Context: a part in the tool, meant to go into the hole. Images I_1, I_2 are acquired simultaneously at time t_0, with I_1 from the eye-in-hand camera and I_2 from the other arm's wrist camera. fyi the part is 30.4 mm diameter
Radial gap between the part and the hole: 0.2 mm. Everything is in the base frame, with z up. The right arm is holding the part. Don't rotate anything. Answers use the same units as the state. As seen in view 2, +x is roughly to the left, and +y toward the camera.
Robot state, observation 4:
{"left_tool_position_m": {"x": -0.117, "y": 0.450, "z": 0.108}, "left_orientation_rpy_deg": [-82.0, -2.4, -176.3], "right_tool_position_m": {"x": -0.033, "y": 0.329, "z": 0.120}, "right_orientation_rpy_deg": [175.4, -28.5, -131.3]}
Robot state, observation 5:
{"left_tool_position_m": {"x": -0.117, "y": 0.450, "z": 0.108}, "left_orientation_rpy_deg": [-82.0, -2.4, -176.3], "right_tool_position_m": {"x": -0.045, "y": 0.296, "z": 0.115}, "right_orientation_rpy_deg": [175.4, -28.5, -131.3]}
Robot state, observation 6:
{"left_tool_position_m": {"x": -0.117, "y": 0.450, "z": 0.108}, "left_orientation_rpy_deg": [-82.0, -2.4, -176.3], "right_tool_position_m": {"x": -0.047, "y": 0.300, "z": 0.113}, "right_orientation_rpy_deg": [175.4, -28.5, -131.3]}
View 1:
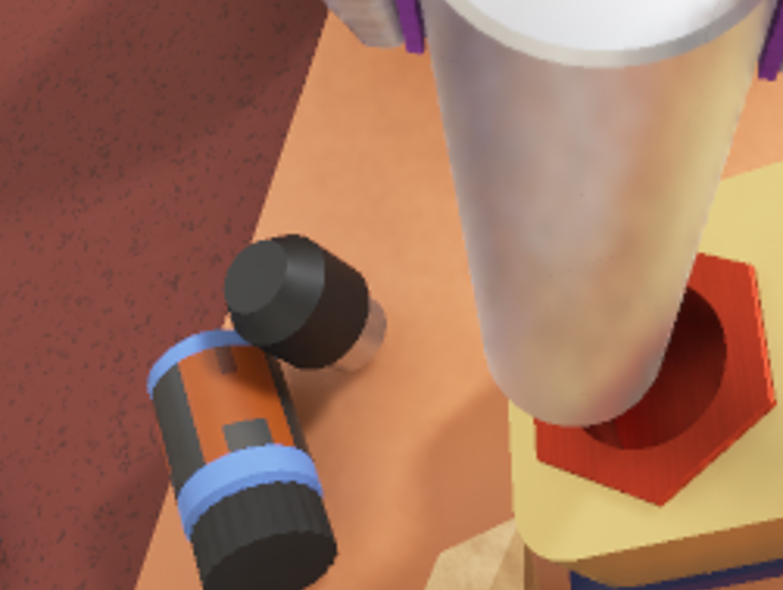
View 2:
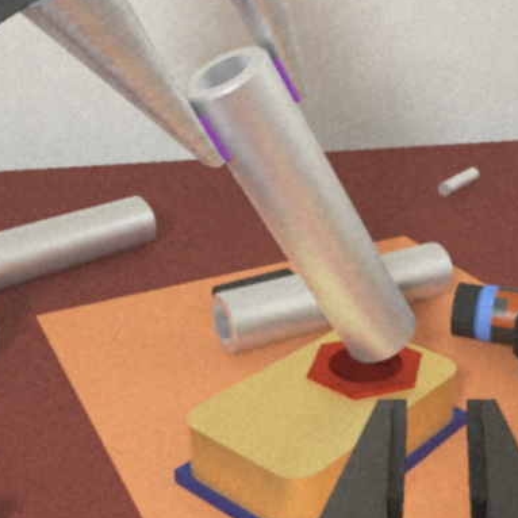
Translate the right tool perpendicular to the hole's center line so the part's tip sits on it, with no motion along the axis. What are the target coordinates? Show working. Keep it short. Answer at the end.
Now at {"x": -0.047, "y": 0.300, "z": 0.113}
Move by {"x": 0.006, "y": 0.005, "z": 0.000}
x: -0.047 + 0.006 = -0.041
y: 0.300 + 0.005 = 0.305
z: 0.113 + 0.000 = 0.113
Answer: {"x": -0.041, "y": 0.305, "z": 0.113}
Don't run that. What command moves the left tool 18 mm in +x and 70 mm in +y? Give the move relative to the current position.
{"x": 0.018, "y": 0.070, "z": 0.000}
